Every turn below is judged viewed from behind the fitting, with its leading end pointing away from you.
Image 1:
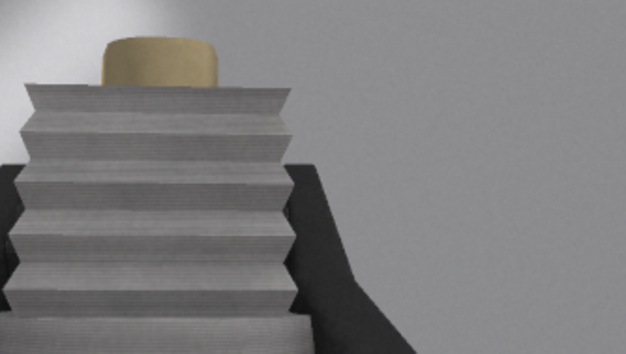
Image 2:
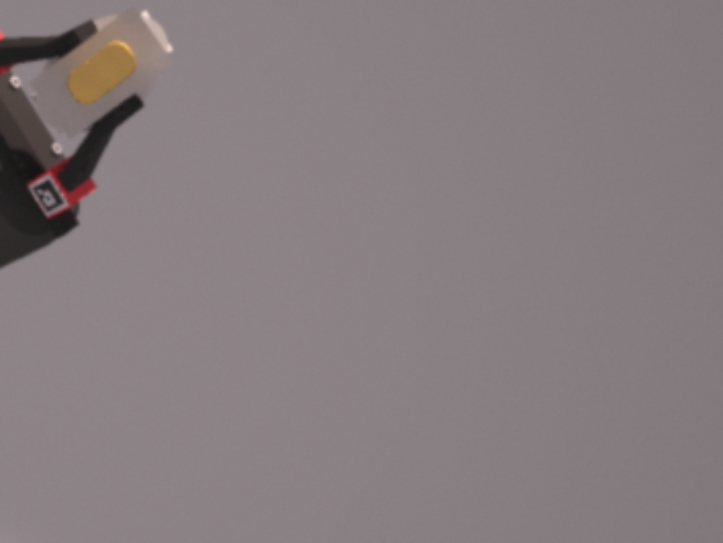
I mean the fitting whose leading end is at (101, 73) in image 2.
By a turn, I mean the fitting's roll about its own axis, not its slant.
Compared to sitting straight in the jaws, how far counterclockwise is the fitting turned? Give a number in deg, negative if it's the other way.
-4
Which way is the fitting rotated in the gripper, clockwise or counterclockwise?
clockwise
